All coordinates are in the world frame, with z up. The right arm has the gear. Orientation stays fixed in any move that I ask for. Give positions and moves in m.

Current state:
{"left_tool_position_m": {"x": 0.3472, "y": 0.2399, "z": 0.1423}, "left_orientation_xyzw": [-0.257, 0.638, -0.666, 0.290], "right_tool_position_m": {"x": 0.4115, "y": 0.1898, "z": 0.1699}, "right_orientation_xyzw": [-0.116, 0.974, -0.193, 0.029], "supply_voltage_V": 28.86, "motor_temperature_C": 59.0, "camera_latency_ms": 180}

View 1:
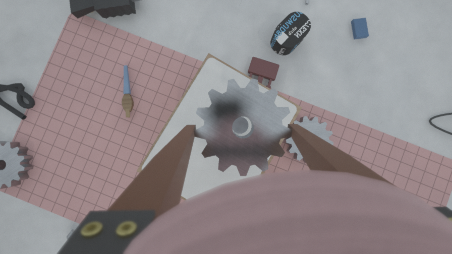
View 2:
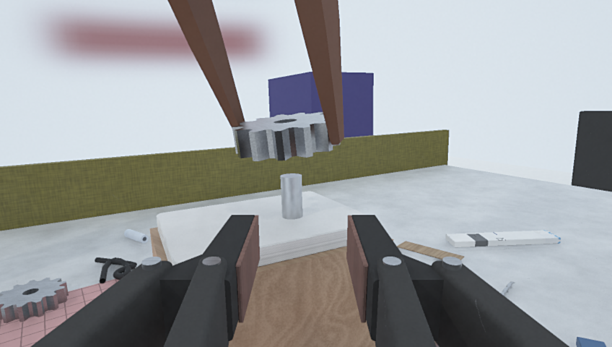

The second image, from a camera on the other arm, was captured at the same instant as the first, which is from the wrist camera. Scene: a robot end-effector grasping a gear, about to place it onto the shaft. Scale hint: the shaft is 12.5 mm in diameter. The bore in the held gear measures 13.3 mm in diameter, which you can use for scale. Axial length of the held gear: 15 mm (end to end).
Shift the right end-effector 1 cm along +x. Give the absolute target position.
{"x": 0.4215, "y": 0.1898, "z": 0.1699}
